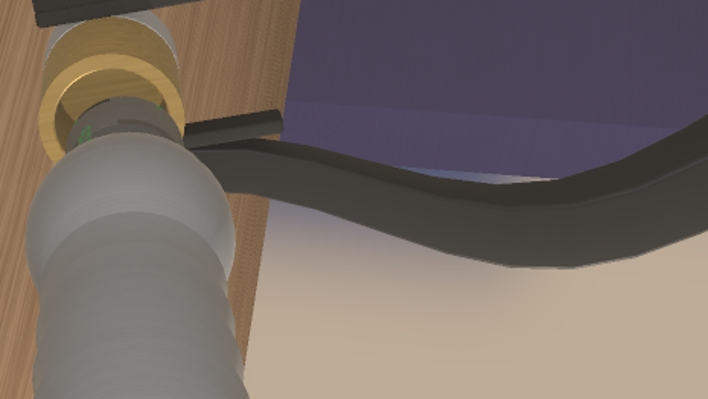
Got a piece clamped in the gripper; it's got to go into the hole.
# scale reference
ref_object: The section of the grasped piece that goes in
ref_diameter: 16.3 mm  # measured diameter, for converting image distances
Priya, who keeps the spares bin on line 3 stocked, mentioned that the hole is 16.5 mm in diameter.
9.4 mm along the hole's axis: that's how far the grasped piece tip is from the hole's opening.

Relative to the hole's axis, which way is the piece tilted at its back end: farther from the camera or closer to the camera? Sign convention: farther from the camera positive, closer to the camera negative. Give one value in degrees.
-4
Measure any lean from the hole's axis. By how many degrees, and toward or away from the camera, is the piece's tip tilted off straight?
4 degrees, away from the camera.
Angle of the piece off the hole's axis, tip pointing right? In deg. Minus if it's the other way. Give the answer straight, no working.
-1
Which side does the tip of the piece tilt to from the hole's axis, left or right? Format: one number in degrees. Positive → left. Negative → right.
1
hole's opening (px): (111, 123)
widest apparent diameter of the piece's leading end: 112 px
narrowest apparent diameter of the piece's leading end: 104 px
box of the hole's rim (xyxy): [54, 69, 168, 174]
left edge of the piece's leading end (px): (68, 152)
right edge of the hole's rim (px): (168, 122)
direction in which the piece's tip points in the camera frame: [-0.02, -0.46, 0.89]
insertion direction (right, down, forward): [-0.01, -0.52, 0.85]
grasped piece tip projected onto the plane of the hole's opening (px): (123, 122)
